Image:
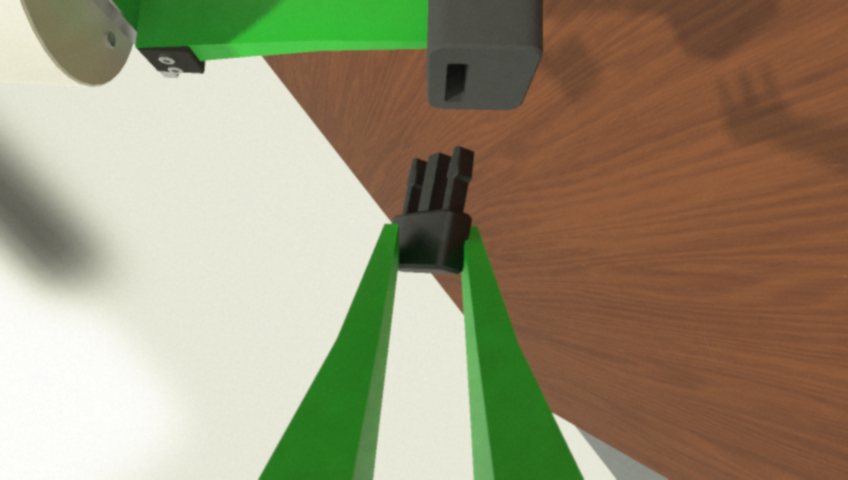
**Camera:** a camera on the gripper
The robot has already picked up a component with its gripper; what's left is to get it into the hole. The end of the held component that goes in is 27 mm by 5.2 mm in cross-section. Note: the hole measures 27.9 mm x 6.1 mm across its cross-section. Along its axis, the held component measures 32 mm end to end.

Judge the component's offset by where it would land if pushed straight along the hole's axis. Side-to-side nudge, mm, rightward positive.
3.4 mm

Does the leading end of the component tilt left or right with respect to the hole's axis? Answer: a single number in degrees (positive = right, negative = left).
9

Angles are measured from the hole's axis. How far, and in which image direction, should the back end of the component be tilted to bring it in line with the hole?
9° to the right

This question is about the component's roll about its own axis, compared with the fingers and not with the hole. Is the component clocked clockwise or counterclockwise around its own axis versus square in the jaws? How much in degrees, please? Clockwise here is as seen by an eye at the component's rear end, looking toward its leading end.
Clockwise, 32°

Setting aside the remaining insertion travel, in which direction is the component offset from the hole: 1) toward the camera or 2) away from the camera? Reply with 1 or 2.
1

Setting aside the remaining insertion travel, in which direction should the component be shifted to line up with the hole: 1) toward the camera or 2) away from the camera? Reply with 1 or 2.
2

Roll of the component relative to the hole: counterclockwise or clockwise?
Clockwise

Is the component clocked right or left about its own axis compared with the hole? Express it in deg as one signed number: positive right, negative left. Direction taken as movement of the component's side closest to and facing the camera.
32

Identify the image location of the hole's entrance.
[455, 84]

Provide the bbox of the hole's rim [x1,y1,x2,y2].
[444, 63, 469, 102]

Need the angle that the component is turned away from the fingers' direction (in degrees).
57°

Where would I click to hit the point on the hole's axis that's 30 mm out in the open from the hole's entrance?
[453, 184]

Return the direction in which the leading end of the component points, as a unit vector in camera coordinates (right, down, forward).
[0.19, -0.97, 0.14]

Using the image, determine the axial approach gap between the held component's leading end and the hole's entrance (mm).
24.0 mm

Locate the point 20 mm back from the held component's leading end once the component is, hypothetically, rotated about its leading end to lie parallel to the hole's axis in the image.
[440, 227]

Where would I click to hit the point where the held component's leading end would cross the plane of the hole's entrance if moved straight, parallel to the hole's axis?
[444, 72]
